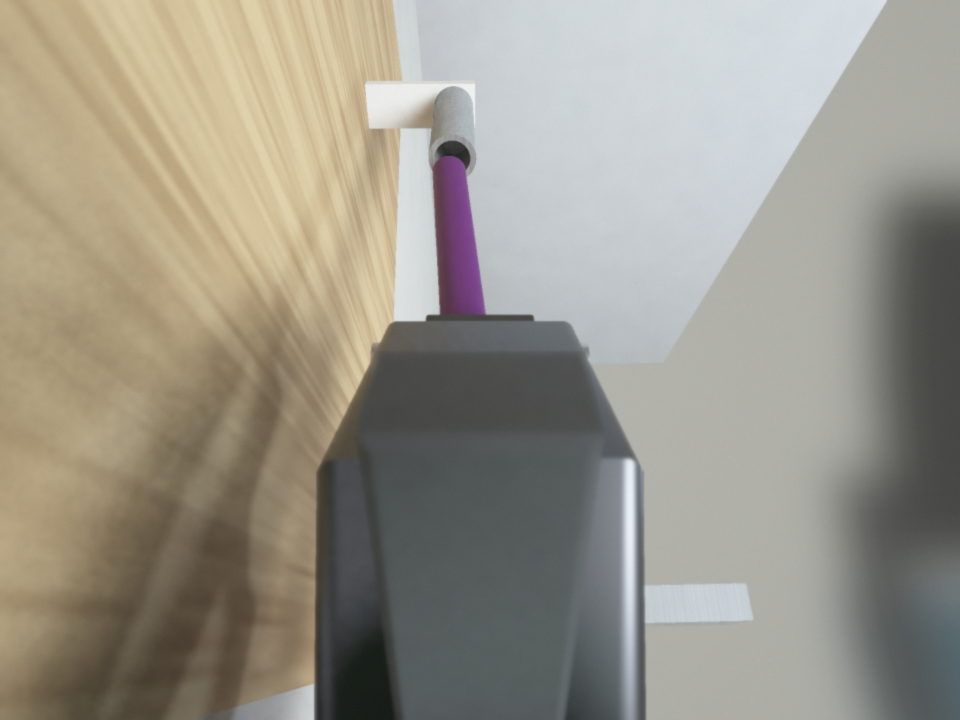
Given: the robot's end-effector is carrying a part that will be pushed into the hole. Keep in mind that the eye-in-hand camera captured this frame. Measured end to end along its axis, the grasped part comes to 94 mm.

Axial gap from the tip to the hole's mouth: 9 mm
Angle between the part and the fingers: 8.6°
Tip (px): [449, 171]
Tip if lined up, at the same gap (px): [452, 169]
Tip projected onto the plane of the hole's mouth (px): [449, 161]
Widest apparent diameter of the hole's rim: 36 px
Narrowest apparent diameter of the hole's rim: 35 px
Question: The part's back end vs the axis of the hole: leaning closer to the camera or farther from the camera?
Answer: Farther
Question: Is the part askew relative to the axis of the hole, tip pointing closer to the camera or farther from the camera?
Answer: Closer
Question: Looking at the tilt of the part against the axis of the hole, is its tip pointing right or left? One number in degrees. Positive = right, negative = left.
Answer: -3.4
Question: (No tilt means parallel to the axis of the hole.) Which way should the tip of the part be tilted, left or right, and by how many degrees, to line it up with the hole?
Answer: Right, 3.4 degrees
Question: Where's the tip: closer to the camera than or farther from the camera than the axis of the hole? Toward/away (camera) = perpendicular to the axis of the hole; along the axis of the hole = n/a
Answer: Farther
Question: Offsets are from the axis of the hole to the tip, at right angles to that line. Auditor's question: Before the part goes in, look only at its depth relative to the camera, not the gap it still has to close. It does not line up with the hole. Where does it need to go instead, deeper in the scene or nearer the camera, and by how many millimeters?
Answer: Nearer the camera, 1 mm
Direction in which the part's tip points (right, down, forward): [-0.08, -0.66, 0.75]
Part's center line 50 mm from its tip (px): [458, 266]
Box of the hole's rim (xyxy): [434, 140, 470, 176]
